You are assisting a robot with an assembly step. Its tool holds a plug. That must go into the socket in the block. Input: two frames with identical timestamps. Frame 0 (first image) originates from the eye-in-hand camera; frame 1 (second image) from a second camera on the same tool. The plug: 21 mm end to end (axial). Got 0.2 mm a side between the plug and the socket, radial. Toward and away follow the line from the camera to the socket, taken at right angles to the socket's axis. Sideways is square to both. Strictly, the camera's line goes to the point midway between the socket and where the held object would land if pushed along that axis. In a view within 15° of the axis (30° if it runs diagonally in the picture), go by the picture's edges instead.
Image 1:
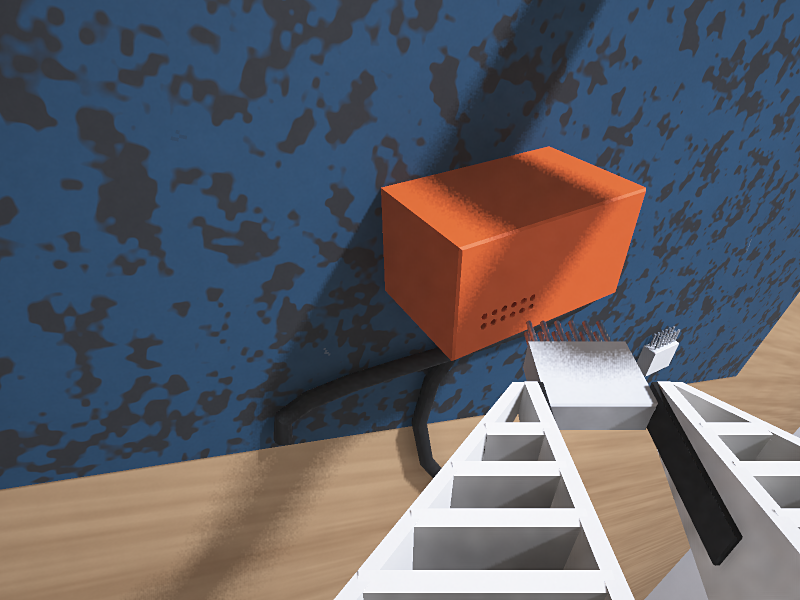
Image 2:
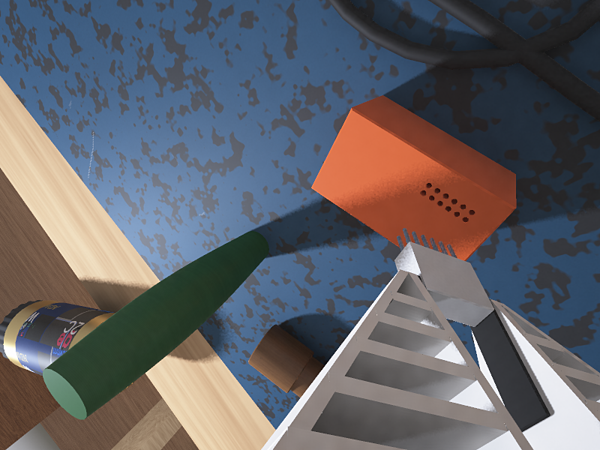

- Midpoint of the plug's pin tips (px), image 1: (562,327)
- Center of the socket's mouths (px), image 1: (508,311)
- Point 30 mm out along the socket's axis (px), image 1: (624,406)
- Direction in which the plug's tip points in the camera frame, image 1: [0.00, -0.61, 0.79]
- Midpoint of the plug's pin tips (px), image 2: (424,241)
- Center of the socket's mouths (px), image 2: (447,202)
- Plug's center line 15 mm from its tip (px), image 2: (443,287)
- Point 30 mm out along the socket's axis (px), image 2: (425,254)
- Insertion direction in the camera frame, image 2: [0.46, -0.39, 0.80]
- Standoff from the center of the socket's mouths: 14.2 mm
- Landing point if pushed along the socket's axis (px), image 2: (434,219)
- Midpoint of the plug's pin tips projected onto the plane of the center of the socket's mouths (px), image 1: (511,289)
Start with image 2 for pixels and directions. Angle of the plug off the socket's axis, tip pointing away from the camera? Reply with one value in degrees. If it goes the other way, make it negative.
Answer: -7
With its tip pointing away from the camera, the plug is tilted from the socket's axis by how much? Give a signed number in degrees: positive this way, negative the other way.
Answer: -7
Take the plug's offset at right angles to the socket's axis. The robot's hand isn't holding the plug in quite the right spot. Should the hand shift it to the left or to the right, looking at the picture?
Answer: It should shift it to the right.
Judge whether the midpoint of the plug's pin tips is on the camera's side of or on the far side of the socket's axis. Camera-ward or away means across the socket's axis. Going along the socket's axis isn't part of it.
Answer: Far side
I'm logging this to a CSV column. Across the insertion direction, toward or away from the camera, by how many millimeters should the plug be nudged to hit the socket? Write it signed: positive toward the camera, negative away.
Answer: 5.7
